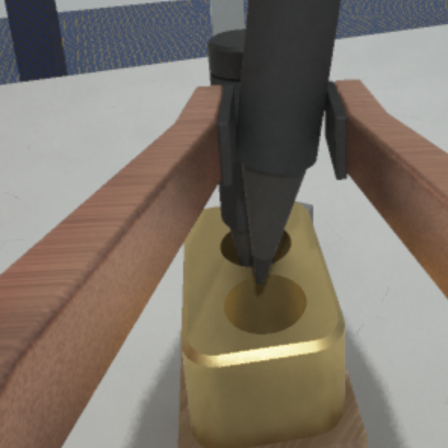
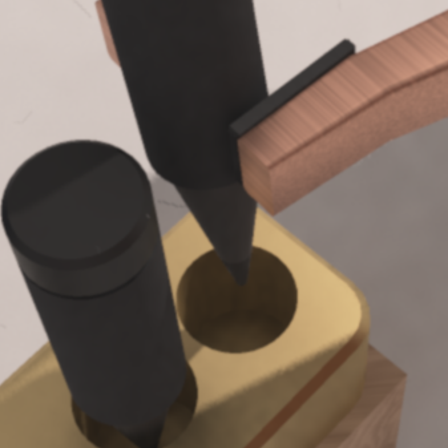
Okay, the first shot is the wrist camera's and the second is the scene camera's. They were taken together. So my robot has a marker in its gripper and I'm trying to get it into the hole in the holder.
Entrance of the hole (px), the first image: [265, 302]
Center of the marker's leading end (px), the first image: [259, 282]
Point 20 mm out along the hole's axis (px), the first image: [261, 235]
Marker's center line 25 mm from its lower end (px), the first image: [270, 195]
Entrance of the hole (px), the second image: [236, 297]
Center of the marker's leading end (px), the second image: [241, 281]
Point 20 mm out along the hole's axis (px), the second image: [230, 240]
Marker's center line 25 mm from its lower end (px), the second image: [220, 188]
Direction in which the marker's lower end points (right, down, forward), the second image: [0.11, 0.60, 0.79]
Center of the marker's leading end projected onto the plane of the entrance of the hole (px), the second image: [243, 299]
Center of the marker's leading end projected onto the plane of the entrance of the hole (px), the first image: [261, 304]
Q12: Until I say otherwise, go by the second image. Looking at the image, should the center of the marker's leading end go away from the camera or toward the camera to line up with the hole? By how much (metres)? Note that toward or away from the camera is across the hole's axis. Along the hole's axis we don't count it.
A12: Away, 0.0005 m
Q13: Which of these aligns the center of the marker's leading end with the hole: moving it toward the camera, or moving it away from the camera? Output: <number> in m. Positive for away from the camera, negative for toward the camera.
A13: 0.0005
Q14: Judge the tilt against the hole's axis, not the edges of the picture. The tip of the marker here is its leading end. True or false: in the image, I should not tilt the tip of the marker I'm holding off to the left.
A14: False
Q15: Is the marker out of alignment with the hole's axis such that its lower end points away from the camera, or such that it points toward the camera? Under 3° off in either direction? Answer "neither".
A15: Toward
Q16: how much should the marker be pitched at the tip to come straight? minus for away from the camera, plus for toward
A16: -7°
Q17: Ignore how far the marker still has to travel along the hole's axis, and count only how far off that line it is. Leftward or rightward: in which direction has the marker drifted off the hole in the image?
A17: Rightward
